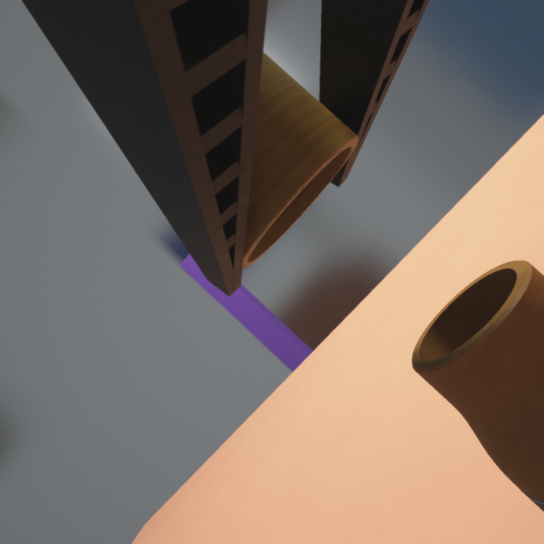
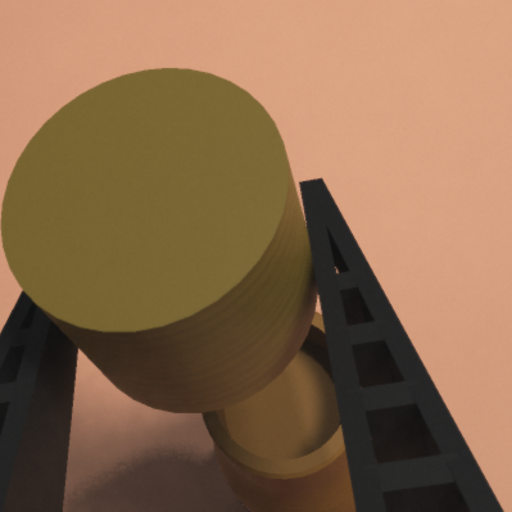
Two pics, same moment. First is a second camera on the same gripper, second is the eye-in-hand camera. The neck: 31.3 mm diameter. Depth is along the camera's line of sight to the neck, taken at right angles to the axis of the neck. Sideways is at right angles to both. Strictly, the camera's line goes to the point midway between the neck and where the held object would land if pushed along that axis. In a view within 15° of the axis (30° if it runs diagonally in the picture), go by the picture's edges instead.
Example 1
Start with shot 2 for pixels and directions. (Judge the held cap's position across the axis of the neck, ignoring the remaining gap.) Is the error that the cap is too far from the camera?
Yes

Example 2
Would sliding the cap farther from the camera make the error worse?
Yes
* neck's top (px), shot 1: (464, 313)
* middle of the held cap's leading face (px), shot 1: (299, 206)
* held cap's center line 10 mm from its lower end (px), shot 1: (264, 175)
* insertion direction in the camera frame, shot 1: [0.73, 0.68, -0.05]
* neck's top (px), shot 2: (279, 384)
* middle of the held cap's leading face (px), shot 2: (196, 285)
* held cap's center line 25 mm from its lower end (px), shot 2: (151, 203)
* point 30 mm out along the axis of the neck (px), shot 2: (250, 322)
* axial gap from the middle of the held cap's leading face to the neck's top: 40 mm
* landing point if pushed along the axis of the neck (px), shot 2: (246, 374)
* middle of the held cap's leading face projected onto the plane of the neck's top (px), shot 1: (442, 337)

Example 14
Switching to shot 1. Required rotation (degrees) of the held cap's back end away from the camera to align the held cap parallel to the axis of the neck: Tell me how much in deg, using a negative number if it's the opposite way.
0.0
